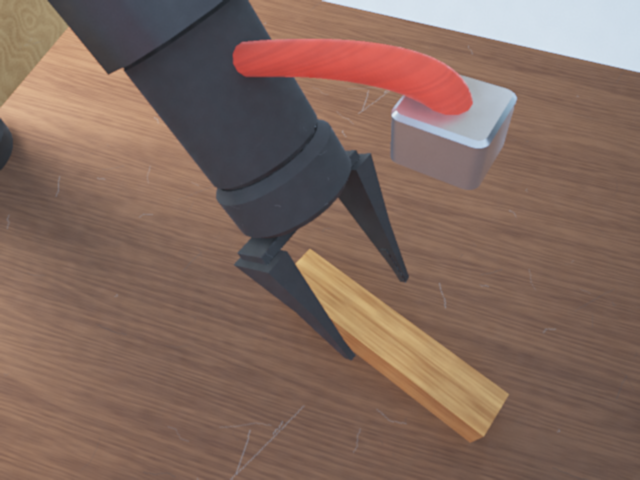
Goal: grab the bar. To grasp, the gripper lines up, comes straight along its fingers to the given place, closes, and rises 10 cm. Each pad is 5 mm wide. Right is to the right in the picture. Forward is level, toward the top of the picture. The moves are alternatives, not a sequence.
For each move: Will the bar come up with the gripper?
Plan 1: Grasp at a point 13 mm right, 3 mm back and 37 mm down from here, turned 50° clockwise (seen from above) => No
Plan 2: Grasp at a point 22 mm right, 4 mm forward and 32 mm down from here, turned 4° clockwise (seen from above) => No
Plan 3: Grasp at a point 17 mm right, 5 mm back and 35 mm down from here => Yes
